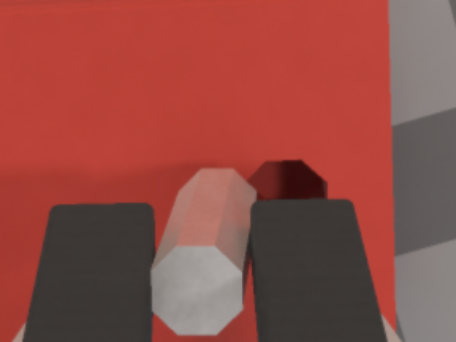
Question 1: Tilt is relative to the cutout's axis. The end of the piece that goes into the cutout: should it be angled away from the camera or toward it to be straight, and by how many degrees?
Toward the camera, 5.7°

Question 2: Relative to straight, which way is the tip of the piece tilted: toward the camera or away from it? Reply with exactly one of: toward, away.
away

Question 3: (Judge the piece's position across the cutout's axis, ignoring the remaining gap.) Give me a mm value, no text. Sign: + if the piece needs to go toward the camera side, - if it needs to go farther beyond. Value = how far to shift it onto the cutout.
-1.5

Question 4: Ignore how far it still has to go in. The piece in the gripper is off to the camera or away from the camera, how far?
To the camera, 1.5 mm.

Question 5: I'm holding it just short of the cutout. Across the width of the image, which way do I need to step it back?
To the right.

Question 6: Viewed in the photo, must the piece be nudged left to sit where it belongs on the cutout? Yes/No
No

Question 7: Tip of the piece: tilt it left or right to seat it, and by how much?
Left by 3.0°

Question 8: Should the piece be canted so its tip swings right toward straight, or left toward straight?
Left

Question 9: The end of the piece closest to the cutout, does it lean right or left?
It leans right.
